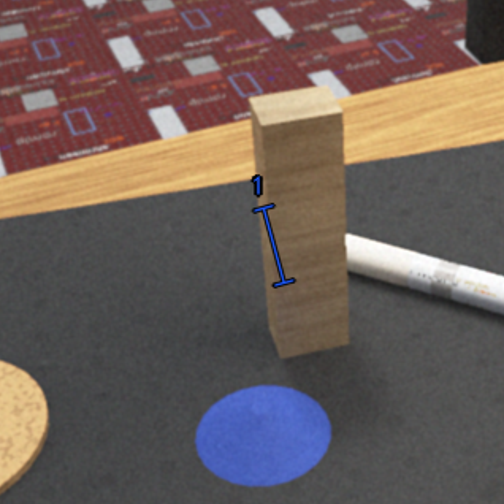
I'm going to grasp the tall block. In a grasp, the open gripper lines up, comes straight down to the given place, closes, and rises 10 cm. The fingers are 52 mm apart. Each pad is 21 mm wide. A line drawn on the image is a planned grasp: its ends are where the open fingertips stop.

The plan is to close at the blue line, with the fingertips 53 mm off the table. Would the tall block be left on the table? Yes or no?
No
